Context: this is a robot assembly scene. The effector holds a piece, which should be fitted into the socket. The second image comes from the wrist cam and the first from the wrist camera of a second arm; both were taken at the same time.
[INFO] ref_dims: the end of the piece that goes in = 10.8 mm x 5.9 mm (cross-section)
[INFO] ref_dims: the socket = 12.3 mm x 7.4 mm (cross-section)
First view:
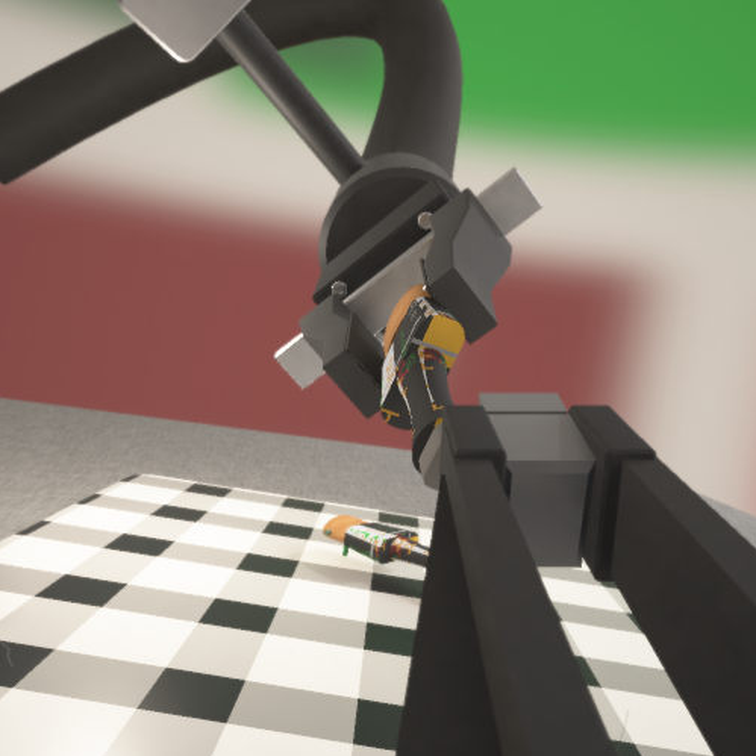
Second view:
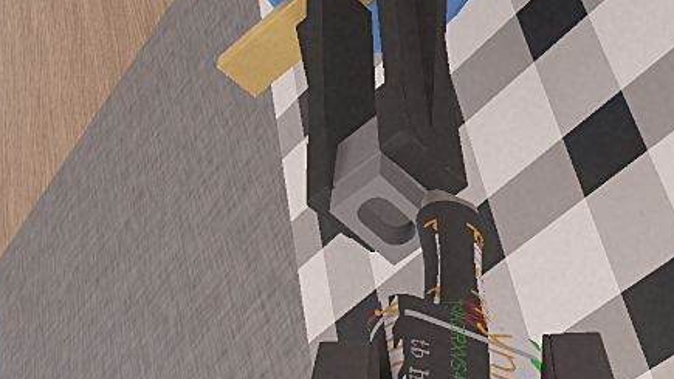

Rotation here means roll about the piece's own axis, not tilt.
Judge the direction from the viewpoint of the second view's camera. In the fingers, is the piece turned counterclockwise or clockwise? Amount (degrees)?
clockwise, 28.9°
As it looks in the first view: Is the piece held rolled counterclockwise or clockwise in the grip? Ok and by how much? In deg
counterclockwise, 28.9°
